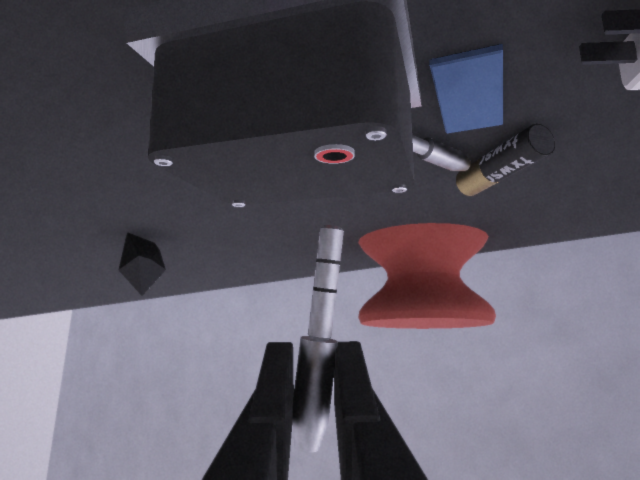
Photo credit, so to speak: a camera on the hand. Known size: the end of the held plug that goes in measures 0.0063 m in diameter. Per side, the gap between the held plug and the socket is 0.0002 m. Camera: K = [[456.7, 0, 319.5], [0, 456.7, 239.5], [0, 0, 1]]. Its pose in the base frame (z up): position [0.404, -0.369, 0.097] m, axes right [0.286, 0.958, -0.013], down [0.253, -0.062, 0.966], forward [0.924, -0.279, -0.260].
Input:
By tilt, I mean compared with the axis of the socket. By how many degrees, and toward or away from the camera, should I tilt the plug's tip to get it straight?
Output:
7 degrees, away from the camera.
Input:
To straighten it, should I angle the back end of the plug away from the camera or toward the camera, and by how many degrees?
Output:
Toward the camera, 7 degrees
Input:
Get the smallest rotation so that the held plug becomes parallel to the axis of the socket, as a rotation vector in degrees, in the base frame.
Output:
[-9, -5, 1]
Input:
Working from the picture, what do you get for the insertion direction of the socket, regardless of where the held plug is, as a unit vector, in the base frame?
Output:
[-0.07, 0.00, -1.00]
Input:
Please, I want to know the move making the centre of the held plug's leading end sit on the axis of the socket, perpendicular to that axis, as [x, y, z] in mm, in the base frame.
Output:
[1.1, 0.6, -0.1]
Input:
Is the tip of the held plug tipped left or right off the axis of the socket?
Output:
right
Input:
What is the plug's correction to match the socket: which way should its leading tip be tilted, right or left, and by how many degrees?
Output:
Left, 7 degrees
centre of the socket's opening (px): [334, 156]
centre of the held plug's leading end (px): [332, 226]
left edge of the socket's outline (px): [322, 156]
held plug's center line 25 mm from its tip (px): [321, 320]
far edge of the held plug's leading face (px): [332, 227]
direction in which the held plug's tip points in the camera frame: [0.12, -0.99, 0.07]
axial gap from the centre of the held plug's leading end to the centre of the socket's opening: 20.1 mm
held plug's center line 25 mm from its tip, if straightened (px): [333, 321]
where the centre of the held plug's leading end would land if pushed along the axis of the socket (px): [331, 155]
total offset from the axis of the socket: 1.2 mm
